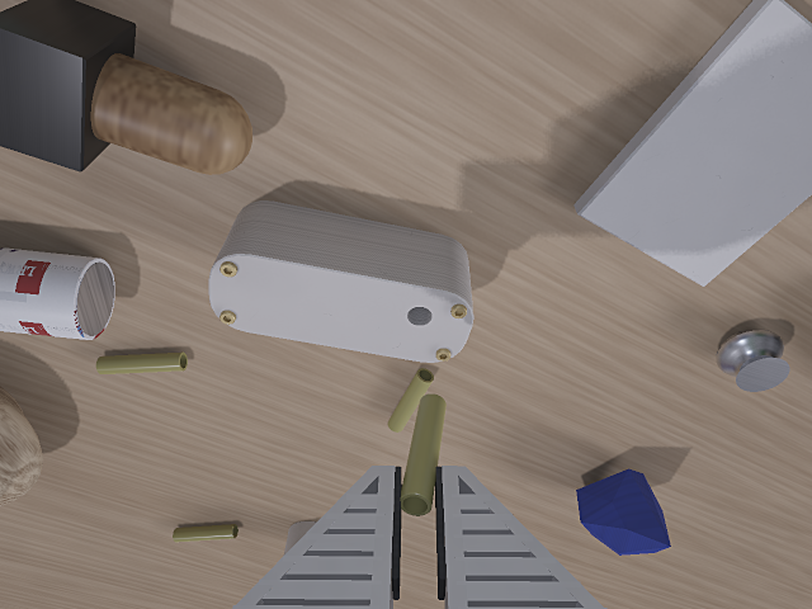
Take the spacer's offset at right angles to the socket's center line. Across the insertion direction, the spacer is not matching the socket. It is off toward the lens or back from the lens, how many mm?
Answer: Back from the lens, 6 mm.
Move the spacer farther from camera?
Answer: No
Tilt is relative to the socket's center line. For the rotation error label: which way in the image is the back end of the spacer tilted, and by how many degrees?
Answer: Left, 7°
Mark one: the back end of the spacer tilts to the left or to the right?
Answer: left
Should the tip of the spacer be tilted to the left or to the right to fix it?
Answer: The tip should be tilted to the left.
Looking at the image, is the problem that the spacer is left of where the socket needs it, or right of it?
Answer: It's right of it.
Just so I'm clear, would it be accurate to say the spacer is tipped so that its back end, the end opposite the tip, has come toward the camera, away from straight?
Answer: Yes
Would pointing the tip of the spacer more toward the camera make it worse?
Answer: No
